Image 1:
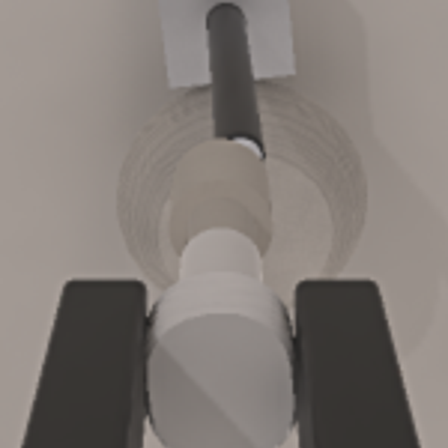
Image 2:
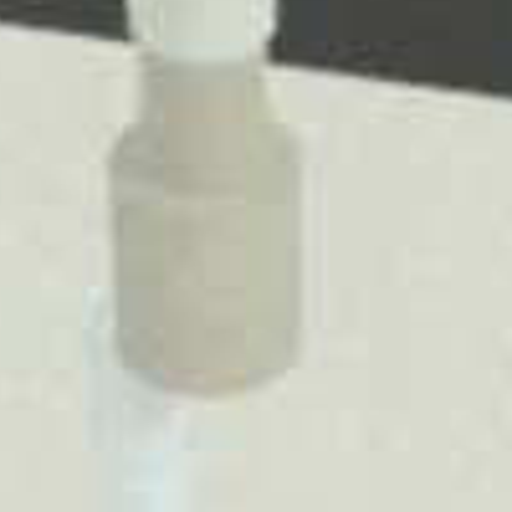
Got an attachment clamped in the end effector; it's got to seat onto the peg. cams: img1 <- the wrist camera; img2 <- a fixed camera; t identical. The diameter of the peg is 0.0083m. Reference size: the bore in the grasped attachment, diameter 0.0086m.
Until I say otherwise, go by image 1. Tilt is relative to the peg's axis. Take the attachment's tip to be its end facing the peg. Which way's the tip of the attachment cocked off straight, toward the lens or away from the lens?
Away

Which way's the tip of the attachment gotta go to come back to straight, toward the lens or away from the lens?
Toward

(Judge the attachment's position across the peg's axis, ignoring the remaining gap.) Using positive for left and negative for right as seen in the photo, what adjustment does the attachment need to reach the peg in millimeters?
-4.0 mm

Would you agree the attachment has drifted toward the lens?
Yes

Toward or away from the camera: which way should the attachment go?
Away from the camera
